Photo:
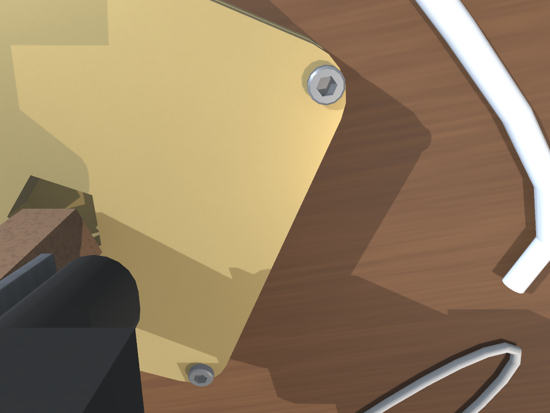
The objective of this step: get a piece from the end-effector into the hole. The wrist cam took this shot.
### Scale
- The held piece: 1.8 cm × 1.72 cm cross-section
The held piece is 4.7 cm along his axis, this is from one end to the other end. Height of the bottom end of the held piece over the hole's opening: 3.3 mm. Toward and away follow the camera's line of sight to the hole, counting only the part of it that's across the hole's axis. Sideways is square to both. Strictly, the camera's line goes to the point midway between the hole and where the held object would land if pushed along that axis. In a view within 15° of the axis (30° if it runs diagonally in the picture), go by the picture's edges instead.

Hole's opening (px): (56, 219)
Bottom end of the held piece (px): (58, 240)
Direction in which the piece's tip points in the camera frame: [0.00, -0.43, 0.90]
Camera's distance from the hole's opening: 9.9 cm
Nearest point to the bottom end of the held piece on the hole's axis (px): (49, 226)
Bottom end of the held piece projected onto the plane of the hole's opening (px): (65, 232)
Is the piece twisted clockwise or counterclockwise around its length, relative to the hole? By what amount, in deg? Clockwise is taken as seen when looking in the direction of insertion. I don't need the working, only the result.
Counterclockwise, 21°
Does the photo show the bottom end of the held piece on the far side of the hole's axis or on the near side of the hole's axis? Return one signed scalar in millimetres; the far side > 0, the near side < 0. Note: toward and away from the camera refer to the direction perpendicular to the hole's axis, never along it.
1.6
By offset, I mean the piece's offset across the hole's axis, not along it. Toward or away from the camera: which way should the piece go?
Toward the camera
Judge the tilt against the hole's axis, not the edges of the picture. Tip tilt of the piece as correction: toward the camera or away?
As correction, the tip should be tilted 2° toward the camera.
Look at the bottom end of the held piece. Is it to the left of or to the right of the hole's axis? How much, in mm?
Right, 3.2 mm
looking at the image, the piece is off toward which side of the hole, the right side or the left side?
the right side
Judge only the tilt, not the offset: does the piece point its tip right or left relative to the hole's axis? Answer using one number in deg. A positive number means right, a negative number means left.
2
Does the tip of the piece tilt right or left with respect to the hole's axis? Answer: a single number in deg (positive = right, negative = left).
2
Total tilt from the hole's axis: 2°
